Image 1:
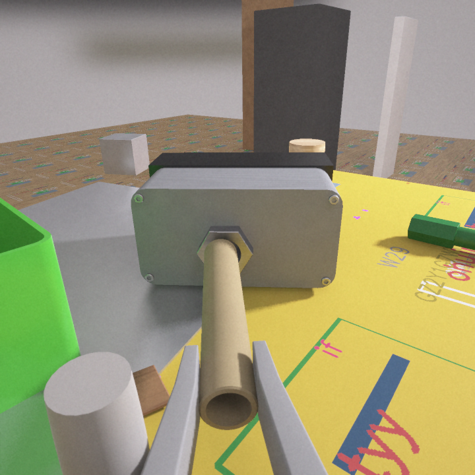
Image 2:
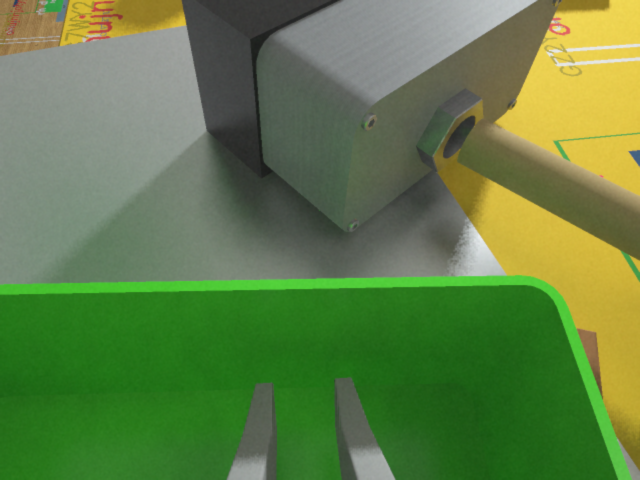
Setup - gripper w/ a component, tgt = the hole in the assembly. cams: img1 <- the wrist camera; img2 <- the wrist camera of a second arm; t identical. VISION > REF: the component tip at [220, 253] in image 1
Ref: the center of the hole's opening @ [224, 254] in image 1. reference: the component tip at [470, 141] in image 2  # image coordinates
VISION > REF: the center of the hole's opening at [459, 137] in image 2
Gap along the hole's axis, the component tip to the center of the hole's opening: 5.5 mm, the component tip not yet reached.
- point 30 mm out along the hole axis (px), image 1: [218, 282]
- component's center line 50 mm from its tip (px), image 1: [223, 305]
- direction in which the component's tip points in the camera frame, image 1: [-0.06, -0.41, 0.91]
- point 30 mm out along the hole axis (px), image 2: [525, 181]
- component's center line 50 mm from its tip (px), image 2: [600, 208]
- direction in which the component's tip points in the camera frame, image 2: [-0.77, -0.53, 0.35]
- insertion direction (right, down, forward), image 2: [-0.69, -0.61, 0.40]
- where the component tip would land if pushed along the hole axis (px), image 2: [459, 133]
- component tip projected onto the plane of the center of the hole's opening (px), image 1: [221, 249]
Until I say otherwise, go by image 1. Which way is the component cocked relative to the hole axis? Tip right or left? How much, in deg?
left, 7°
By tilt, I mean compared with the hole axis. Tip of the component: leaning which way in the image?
Left
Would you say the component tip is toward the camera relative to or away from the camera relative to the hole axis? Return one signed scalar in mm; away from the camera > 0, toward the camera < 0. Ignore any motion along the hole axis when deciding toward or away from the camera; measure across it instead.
-3
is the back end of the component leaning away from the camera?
no
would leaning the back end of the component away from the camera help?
yes
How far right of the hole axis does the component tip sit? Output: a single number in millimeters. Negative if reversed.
-2
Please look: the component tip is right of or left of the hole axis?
left
